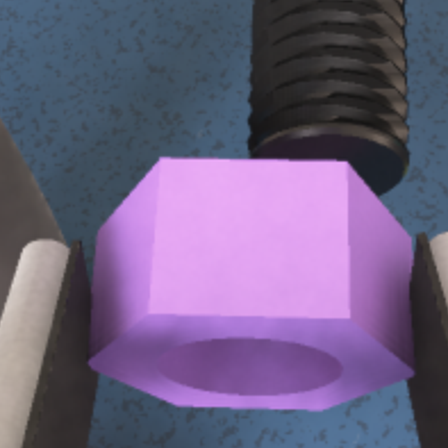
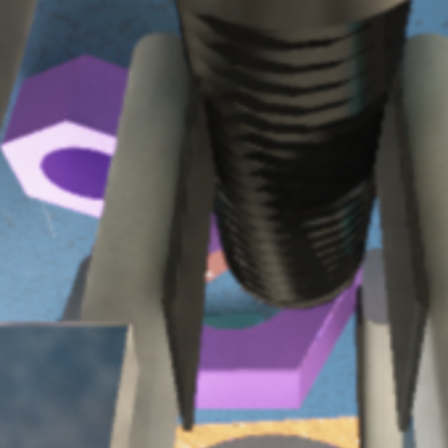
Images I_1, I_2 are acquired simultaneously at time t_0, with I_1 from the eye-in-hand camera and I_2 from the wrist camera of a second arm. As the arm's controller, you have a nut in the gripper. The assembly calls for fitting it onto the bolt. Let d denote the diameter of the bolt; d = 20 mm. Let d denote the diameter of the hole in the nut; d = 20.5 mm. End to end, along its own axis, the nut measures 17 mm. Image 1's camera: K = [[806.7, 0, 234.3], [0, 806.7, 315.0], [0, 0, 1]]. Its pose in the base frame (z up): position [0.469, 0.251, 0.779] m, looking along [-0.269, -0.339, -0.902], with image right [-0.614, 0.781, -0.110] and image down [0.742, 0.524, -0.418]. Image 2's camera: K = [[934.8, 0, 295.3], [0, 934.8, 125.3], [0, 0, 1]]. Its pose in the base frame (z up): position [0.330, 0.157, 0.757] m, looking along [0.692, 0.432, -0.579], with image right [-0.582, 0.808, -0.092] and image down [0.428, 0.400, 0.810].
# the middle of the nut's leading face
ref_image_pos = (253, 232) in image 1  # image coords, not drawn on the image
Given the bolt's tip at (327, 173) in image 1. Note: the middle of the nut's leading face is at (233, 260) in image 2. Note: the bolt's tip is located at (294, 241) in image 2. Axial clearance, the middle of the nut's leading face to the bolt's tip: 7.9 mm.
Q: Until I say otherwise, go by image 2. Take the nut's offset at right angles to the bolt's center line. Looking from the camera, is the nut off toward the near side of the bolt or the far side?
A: Far side
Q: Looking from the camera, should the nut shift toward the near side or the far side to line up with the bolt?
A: Near side
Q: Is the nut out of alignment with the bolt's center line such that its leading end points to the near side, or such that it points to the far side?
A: Far side
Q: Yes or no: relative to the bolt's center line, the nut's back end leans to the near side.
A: Yes
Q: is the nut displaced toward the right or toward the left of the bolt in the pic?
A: toward the left
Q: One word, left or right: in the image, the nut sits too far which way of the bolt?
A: left
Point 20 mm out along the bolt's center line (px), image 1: (326, 332)
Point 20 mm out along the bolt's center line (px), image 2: (294, 290)
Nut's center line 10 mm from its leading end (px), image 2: (237, 288)
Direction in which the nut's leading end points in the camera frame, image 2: [-0.01, -0.54, -0.84]
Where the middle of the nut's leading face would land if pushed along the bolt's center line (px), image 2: (229, 240)
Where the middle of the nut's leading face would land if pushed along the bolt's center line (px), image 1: (255, 172)
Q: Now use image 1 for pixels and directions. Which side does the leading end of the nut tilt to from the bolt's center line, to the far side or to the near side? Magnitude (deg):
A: 4° to the far side
